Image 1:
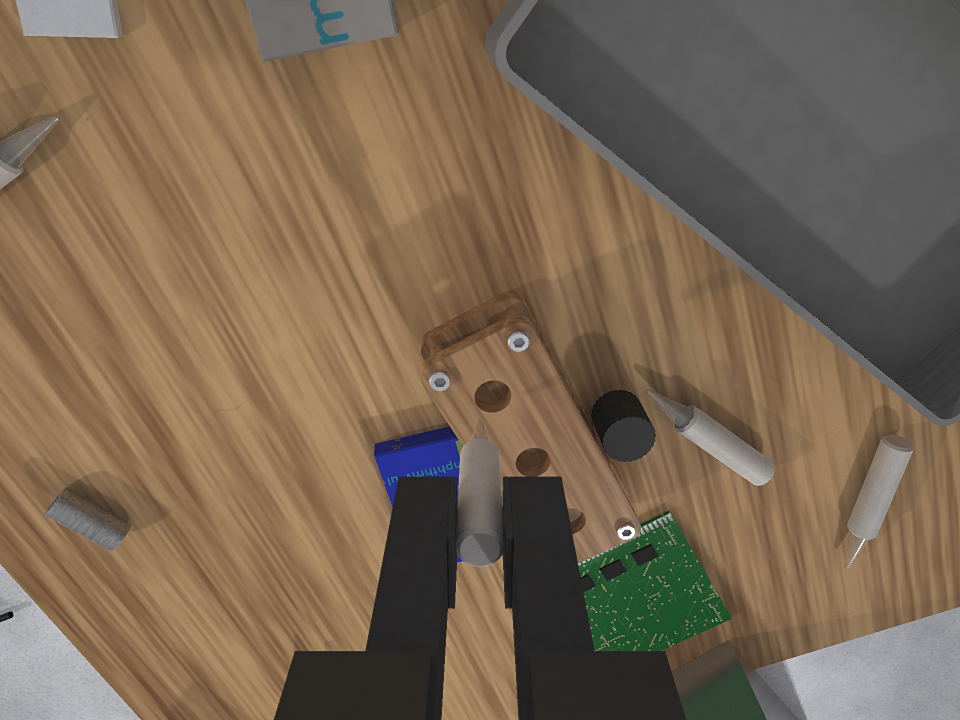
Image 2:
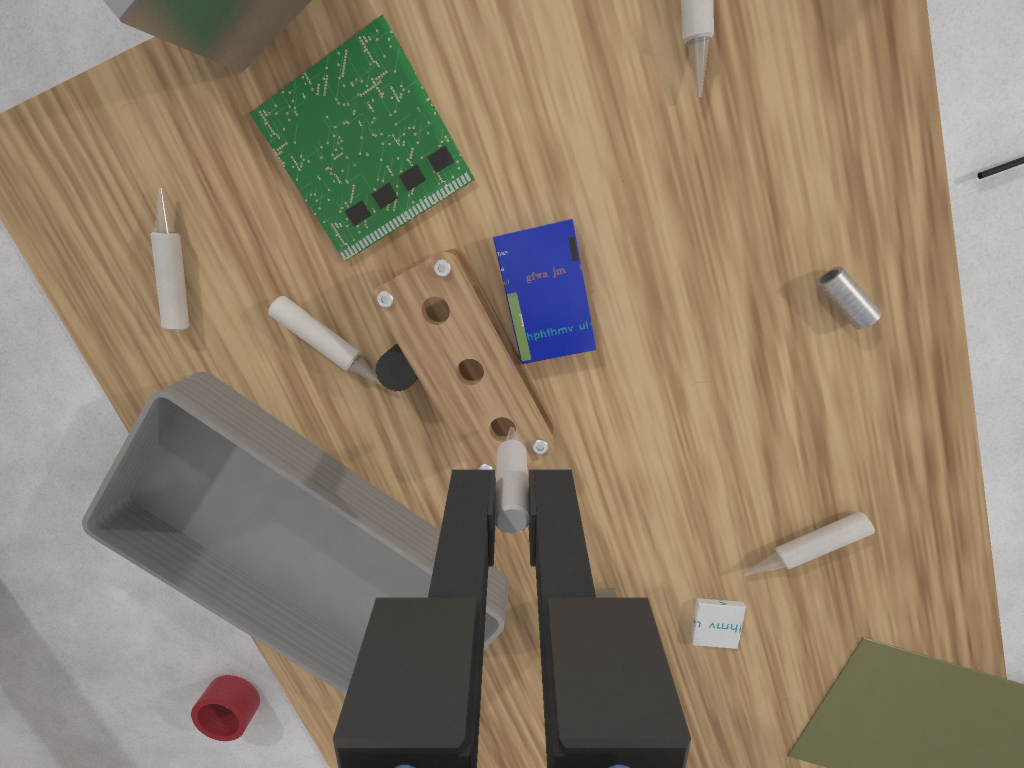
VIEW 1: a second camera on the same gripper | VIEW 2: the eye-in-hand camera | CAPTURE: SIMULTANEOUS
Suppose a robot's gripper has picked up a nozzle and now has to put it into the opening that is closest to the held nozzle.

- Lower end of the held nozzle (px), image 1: (480, 422)
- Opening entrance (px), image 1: (492, 396)
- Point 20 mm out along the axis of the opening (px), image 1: (499, 431)
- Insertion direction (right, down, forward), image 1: [-0.08, -0.46, 0.89]
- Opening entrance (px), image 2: (502, 429)
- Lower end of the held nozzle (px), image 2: (511, 428)
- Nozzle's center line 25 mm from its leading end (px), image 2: (511, 459)
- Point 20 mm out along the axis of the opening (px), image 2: (497, 449)
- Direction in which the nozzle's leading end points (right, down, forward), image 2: [0.00, -0.39, 0.92]
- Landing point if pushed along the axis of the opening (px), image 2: (513, 421)
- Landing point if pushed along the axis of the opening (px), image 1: (477, 408)
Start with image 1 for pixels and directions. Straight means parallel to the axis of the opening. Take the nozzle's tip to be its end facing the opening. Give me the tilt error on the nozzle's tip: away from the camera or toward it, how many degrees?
Away from the camera, 5°
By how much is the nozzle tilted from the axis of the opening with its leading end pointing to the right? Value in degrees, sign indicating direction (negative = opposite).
4
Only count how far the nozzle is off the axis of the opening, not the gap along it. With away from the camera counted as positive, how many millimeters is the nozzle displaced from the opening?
3 mm
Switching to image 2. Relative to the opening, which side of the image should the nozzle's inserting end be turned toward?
Right
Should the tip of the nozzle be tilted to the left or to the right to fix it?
The tip should be tilted to the right.
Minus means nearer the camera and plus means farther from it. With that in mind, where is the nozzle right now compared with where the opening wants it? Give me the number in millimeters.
-5 mm
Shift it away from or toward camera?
Away
